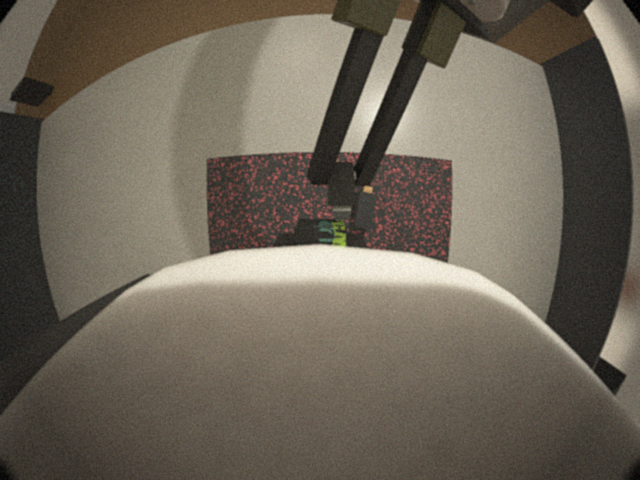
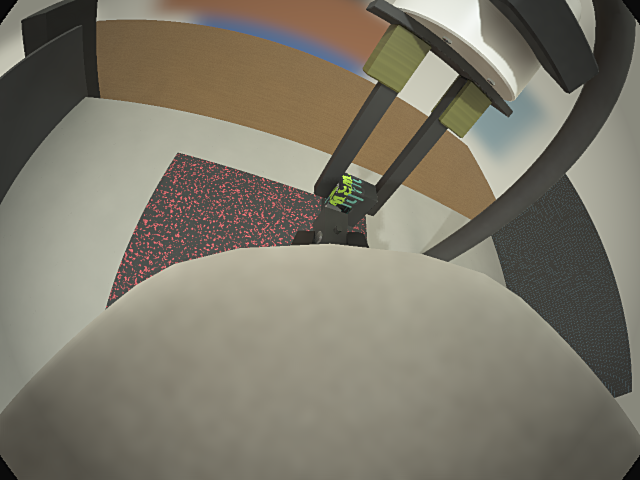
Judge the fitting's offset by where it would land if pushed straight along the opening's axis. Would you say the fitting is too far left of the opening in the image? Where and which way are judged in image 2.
Yes
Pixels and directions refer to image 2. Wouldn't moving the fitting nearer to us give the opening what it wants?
No
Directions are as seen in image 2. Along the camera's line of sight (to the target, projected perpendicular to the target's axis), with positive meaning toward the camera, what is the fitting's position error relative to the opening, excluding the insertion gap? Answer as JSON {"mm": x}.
{"mm": 4.2}
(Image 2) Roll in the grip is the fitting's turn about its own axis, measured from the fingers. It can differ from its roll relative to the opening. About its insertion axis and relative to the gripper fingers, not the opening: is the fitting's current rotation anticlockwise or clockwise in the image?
clockwise
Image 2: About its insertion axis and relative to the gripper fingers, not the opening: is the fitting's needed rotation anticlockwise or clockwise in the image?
anticlockwise
